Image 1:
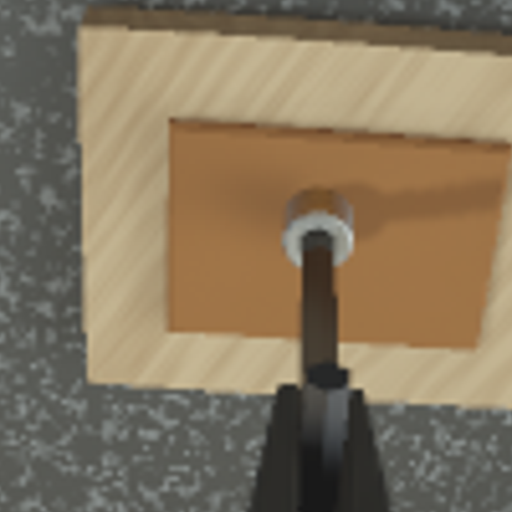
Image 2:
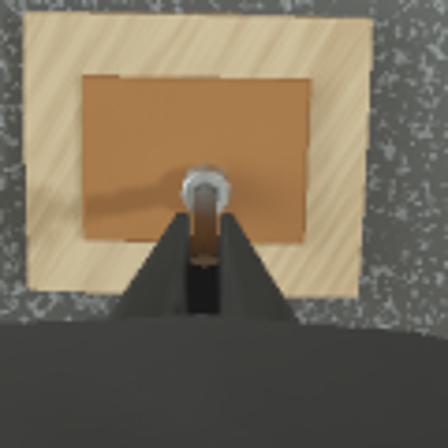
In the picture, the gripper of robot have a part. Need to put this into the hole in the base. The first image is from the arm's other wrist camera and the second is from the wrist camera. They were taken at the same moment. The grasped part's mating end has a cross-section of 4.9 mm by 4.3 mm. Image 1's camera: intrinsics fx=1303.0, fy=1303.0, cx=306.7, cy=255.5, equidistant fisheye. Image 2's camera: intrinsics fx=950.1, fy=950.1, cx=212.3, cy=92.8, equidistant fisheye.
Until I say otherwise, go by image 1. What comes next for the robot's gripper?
It's lined up and straight, so guide it straight in.
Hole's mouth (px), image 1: [317, 244]
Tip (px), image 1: [318, 259]
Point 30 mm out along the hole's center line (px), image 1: [316, 389]
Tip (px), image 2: [204, 199]
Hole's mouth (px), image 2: [205, 194]
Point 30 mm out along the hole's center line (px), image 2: [204, 242]
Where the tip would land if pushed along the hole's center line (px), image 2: [204, 194]
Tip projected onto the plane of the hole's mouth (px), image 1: [318, 244]
